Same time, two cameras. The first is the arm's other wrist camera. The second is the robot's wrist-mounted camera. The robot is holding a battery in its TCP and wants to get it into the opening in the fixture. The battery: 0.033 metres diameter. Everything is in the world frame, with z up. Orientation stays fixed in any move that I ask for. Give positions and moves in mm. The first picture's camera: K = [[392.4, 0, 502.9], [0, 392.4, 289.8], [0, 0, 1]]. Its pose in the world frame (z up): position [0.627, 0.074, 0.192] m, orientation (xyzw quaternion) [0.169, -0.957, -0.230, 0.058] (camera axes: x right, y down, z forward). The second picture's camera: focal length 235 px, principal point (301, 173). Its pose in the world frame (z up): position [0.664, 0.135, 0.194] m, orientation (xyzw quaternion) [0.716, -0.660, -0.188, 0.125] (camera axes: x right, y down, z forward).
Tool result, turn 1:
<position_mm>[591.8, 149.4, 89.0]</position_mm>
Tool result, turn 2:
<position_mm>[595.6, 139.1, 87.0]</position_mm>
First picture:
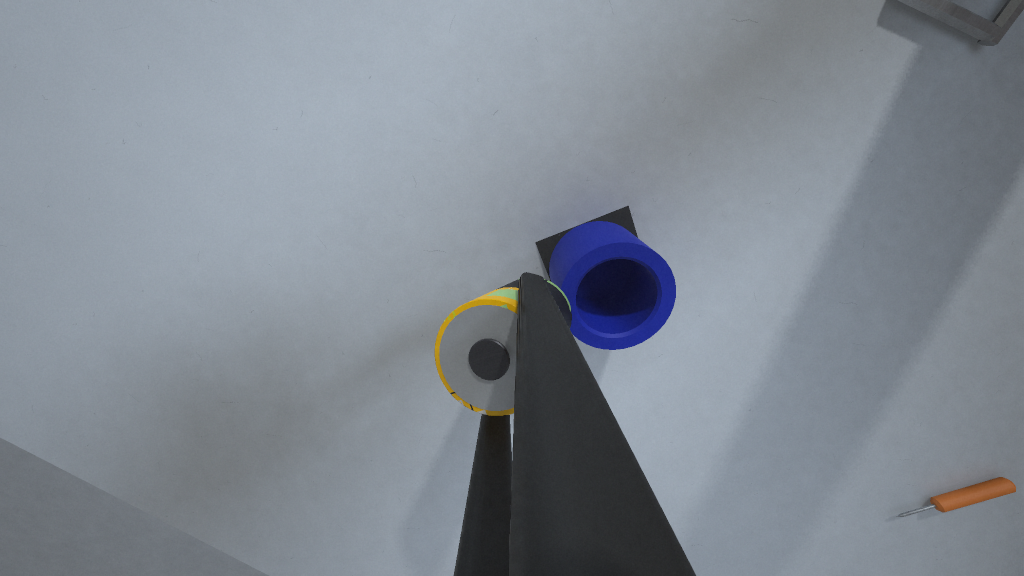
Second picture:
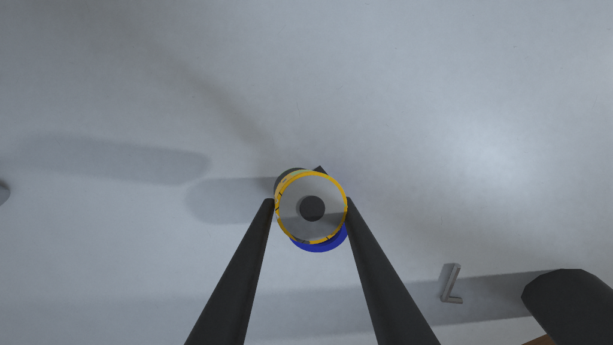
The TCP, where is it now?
[595.6, 139.1, 87.0]

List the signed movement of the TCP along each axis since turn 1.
[3.8, -10.3, -2.0]
